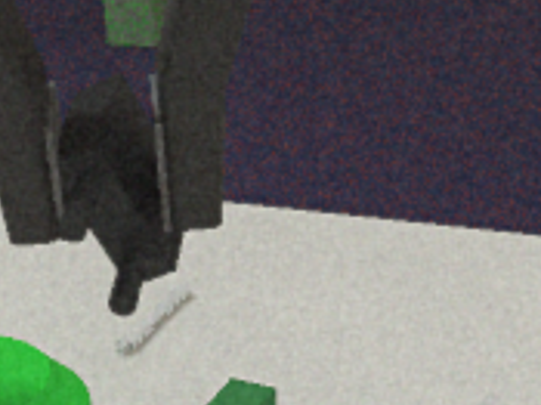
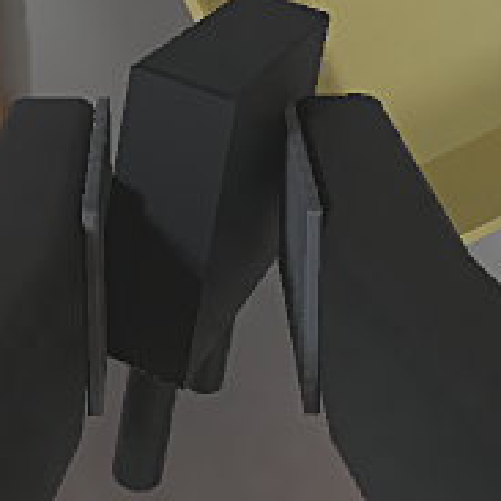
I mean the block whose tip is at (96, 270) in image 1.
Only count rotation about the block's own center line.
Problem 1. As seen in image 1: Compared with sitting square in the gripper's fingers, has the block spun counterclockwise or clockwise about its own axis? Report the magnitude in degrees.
counterclockwise, 24°

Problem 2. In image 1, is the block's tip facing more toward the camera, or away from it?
toward

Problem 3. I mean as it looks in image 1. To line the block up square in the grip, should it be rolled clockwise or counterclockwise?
clockwise
